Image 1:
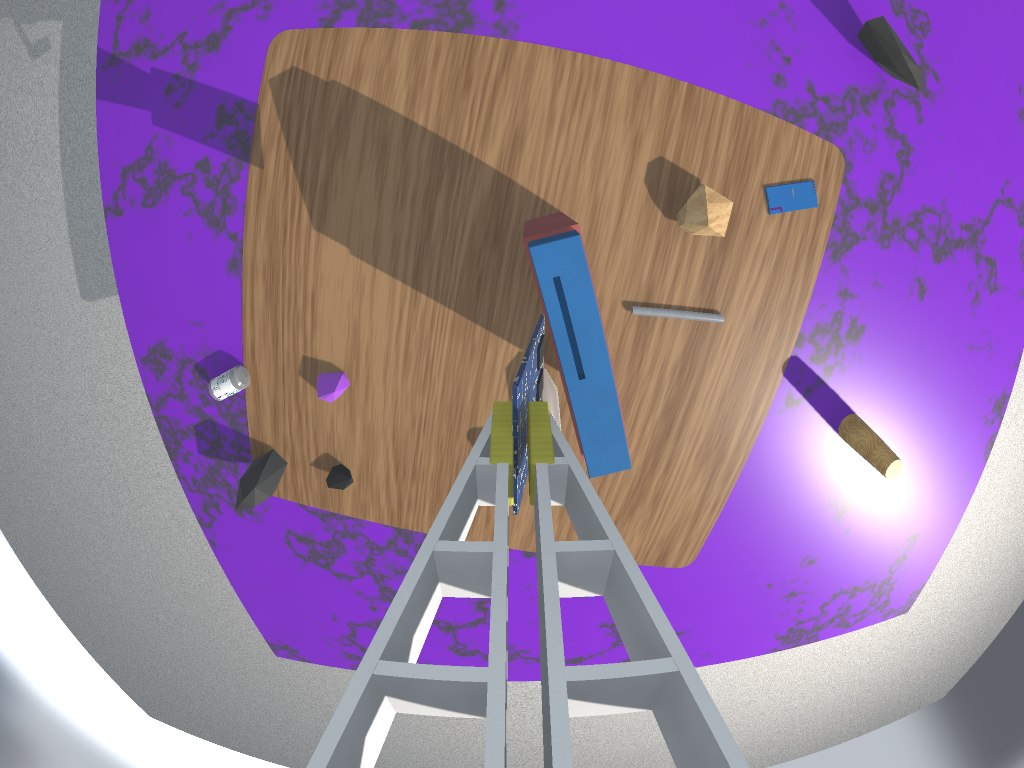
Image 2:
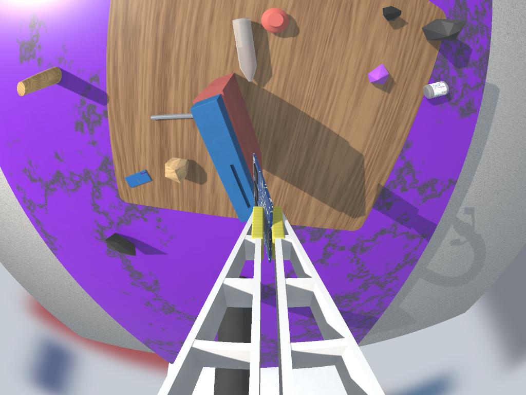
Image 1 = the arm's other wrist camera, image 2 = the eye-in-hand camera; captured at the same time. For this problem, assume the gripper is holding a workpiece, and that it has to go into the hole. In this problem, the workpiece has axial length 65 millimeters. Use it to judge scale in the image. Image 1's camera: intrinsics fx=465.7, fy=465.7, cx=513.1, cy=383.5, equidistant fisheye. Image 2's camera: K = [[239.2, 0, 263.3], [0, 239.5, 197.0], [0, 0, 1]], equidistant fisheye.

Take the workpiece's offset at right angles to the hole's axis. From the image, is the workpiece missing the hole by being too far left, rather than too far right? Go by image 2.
No

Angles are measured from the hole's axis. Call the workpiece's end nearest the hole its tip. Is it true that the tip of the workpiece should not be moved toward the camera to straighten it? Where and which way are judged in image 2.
No

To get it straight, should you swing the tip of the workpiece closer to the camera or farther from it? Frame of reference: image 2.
closer

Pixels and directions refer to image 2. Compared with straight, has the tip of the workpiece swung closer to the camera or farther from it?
farther

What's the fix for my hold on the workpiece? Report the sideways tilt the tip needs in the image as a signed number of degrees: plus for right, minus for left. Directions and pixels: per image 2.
8°

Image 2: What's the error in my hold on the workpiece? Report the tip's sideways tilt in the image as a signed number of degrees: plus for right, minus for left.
-8°

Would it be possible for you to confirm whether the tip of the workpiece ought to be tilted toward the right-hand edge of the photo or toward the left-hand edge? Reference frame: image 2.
It ought to be tilted toward the right-hand edge.

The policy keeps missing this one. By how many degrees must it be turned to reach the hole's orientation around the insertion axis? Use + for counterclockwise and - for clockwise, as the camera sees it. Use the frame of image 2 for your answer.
16°

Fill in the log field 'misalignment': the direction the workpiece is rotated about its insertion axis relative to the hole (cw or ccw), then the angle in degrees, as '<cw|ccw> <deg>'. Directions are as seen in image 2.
cw 16

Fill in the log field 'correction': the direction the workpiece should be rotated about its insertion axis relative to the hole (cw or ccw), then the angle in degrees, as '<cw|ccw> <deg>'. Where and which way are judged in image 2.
ccw 16

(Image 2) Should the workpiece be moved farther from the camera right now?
Yes
